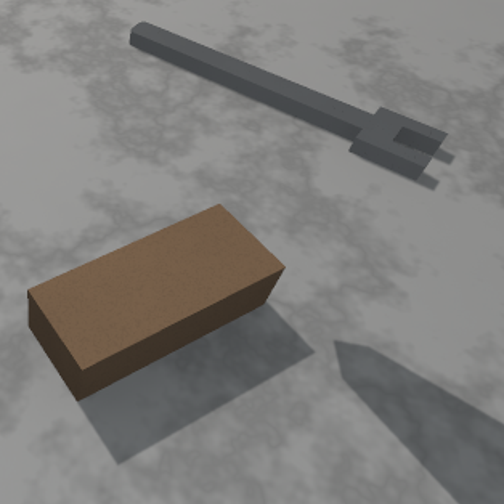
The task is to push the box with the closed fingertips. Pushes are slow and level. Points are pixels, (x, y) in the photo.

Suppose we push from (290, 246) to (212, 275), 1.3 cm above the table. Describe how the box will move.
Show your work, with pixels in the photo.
In the photo, it goes mostly left.
The center of mass is at (152, 297).
The push's line passes through the center of mass.
Pushing left, through the center of mass, slides it with almost no turn.
Answer: It slides along with almost no turn.
